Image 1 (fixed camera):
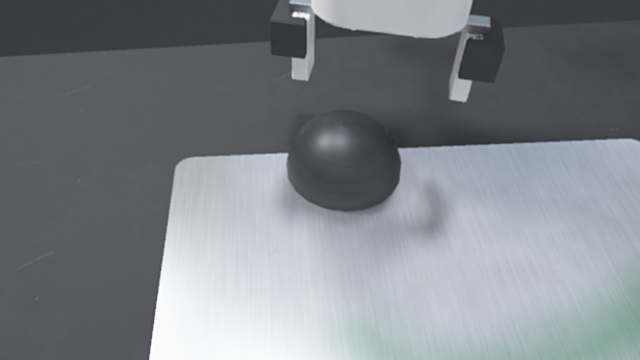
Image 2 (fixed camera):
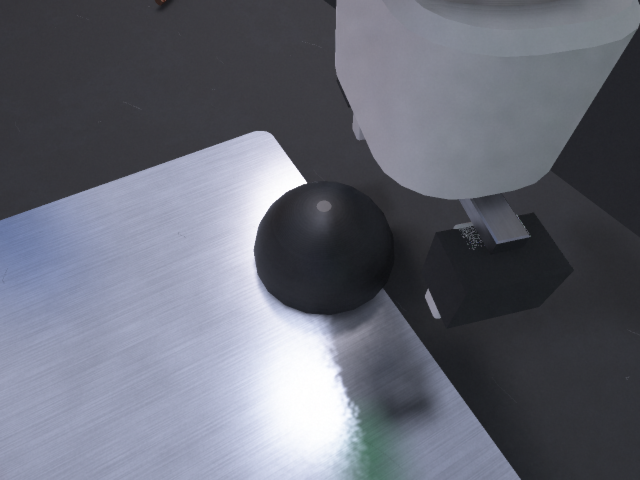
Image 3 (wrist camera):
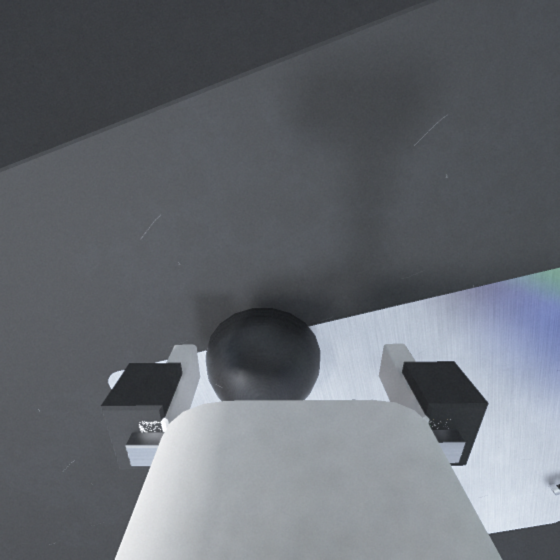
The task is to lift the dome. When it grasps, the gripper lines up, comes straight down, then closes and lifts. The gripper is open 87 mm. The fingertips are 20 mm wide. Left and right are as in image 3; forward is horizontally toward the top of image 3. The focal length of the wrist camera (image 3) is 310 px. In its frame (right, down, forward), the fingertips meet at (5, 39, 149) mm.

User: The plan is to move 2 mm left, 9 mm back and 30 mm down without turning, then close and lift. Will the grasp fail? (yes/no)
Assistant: yes

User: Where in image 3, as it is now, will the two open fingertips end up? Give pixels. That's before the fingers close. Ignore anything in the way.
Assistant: (209, 340) and (359, 339)

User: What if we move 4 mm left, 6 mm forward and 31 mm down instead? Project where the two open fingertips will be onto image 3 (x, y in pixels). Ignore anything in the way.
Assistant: (202, 316) and (357, 316)

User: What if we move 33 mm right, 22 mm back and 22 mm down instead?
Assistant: (269, 366) and (420, 365)

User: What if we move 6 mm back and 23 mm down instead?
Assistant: (209, 342) and (366, 341)

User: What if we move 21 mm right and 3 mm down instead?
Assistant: (243, 357) and (421, 356)
